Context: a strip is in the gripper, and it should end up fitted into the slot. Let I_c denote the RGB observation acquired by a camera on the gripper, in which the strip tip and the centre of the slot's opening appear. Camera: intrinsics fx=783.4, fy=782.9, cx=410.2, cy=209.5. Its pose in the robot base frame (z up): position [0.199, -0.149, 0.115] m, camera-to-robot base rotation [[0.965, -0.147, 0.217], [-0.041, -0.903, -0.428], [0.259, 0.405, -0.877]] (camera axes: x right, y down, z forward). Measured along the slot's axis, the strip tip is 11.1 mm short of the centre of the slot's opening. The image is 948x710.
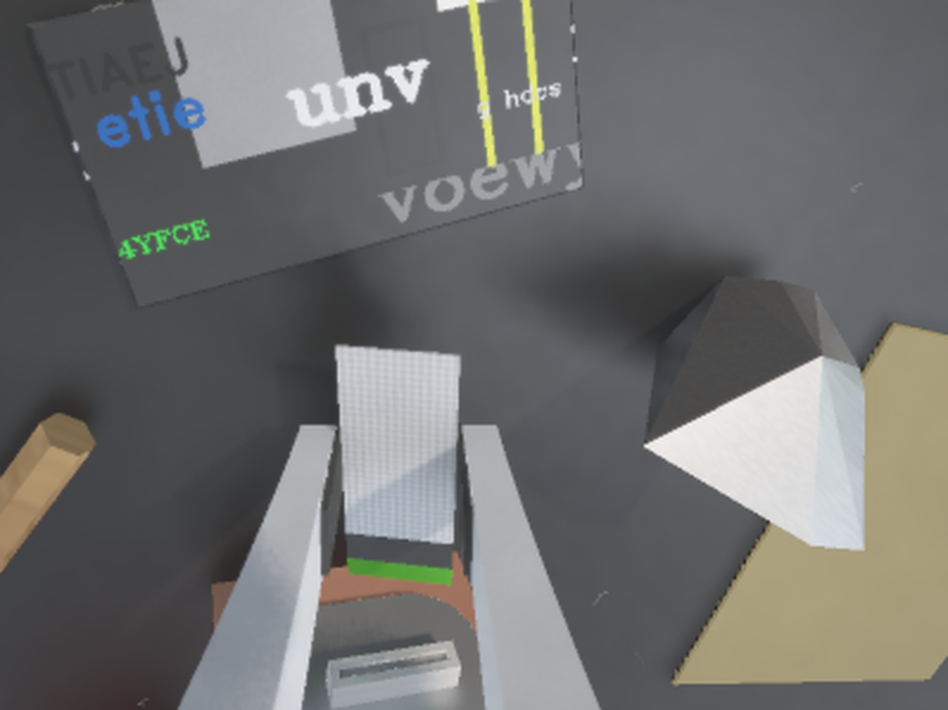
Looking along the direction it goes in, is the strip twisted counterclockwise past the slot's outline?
No.

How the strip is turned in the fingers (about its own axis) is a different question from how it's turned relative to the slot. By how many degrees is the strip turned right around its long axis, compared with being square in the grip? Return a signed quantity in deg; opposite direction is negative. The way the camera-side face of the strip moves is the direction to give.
-7

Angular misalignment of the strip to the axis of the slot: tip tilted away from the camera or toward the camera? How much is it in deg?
away, 5°

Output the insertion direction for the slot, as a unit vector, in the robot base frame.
[-0.16, -0.99, 0.00]

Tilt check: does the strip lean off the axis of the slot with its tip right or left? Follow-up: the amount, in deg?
right, 6°

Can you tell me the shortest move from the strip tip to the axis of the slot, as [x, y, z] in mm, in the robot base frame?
[-1.6, 0.3, 7.9]

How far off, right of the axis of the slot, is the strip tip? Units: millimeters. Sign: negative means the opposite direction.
-1

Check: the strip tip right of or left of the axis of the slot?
left

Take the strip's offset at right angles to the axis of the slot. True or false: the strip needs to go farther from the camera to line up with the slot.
False

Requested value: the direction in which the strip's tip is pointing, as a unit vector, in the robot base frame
[-0.03, -1.00, -0.04]

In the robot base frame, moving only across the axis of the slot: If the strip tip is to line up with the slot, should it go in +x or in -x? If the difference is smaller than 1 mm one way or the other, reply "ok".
-x
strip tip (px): (399, 577)
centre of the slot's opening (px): (395, 663)
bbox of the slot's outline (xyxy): [340, 651, 448, 676]
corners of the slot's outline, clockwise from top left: (340, 668), (445, 651), (448, 658), (342, 676)
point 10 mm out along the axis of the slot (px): (401, 622)
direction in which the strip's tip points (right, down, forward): [0.00, 0.89, 0.46]
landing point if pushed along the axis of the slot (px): (393, 622)
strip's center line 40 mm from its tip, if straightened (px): (427, 387)
